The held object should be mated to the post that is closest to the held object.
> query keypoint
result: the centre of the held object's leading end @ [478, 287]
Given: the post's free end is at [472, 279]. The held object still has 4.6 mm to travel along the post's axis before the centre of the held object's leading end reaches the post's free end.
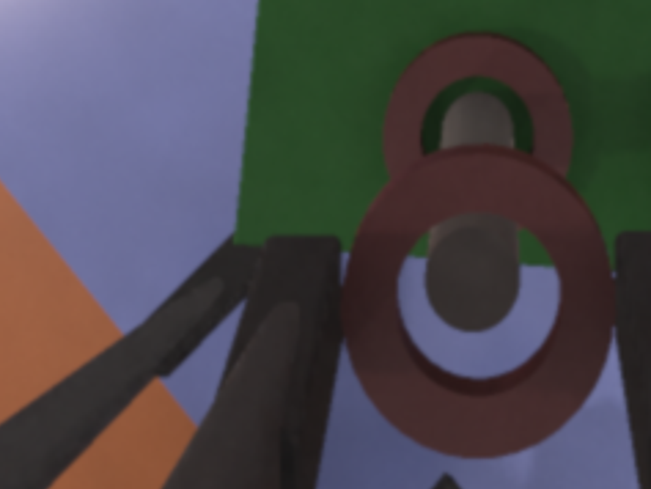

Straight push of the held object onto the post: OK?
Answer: Yes. It's lined up and straight, so push it straight on.
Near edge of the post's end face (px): [474, 226]
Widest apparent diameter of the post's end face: 106 px
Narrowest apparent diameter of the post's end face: 95 px
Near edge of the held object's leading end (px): [483, 142]
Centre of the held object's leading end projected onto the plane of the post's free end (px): [479, 270]
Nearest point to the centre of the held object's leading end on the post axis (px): [471, 296]
